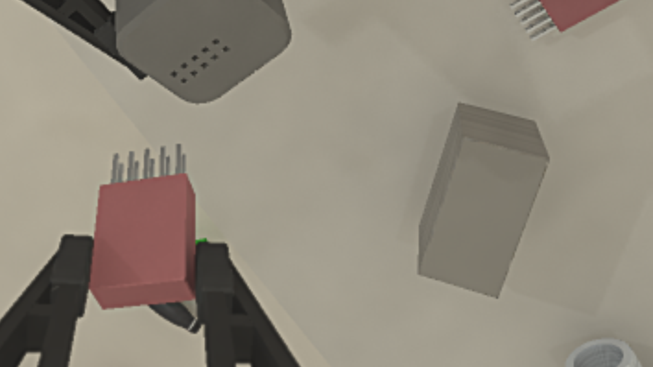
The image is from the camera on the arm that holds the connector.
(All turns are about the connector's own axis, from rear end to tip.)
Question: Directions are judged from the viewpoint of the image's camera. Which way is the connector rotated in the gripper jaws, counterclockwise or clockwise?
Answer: counterclockwise
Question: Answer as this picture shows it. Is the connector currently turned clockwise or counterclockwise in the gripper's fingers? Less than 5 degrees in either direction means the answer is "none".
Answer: counterclockwise
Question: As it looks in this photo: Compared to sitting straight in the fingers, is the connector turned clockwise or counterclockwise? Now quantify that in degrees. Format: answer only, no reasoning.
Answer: 18.3 degrees counterclockwise
